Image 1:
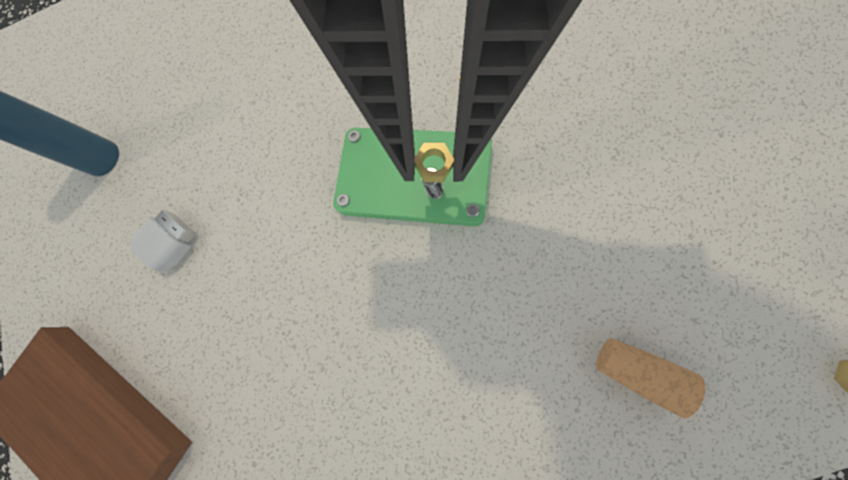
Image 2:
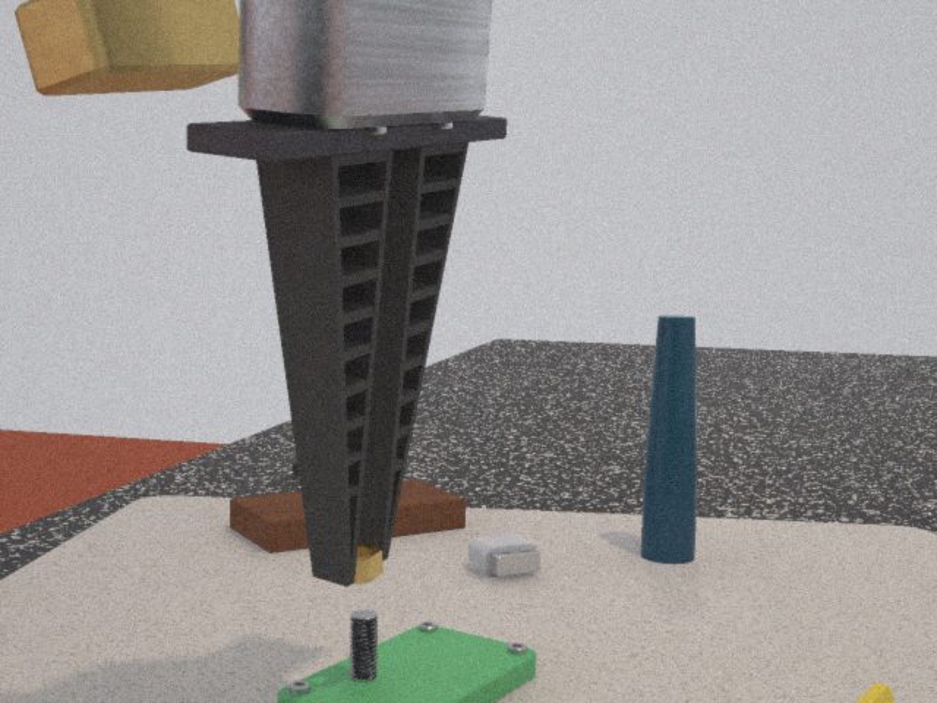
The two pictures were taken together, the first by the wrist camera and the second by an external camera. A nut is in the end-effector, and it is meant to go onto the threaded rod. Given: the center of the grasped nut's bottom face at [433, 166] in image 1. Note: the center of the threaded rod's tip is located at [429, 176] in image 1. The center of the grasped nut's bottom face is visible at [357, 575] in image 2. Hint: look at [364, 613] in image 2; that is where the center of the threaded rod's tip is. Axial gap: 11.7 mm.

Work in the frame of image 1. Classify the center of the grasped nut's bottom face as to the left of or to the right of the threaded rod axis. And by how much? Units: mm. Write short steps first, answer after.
Lower end at [433, 166], threaded rod at [429, 176]
Gap along the axis ≈ 11.7 mm
Pushed straight on, it lands at [437, 177]
Its miss has a component of 6.8 px to the right
Scale that way ≈ 2.43 px/mm
Offset = 6.8 / 2.43 = 2.8 mm
Final answer: 2.8 mm right
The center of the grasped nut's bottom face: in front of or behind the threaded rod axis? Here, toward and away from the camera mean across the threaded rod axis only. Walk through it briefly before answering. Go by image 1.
Image 1: lower end at [433, 166], threaded rod at [429, 176]
Image 2: lower end at [357, 575], threaded rod at [364, 613]
Let g be the gap along the axis, d the offset away from image 1's camera, and s the offset to the right in image 1
s ≈ 2.8 mm
In image 1 it looks 3.1 mm out along the axis: 0.39 g + 0.92 d - 0.02 s = 3.1
In image 2 it looks 10.3 mm out along the axis: 0.95 g - 0.07 d - 0.31 s = 10.3
Solving: g = 11.6 mm, d = -1.5 mm
Final answer: In front
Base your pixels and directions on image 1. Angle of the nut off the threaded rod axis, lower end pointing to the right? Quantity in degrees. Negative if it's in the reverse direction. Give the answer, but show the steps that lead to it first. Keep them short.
Lower end at [433, 166]
10 mm back along its center line: [433, 156]
If it were straight, that would be at [430, 155]
The difference has a component of 3.1 px to the right
At about 2.83 px/mm, that's 3.1 / 2.83 = 1.1 mm
Its top leans asin(1.1 / 10) = 6° that way, so its lower end points to the left
Final answer: -6
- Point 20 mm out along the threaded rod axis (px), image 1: [422, 156]
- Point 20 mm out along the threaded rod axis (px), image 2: [365, 543]
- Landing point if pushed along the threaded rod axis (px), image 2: [356, 616]
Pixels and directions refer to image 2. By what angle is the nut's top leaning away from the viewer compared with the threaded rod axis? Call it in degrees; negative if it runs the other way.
-5
